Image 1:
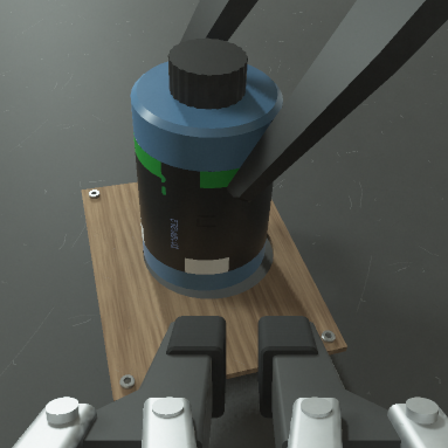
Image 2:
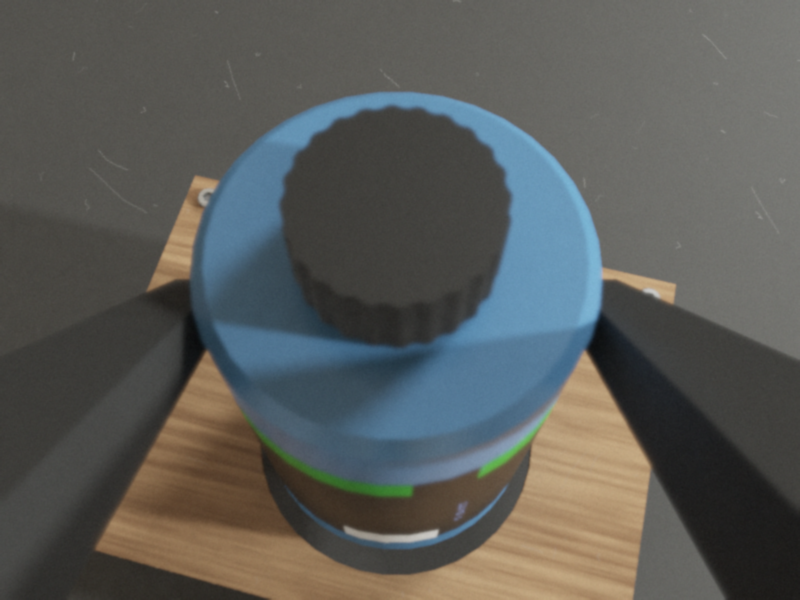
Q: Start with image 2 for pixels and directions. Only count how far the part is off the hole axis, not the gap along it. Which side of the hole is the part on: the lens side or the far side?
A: the far side
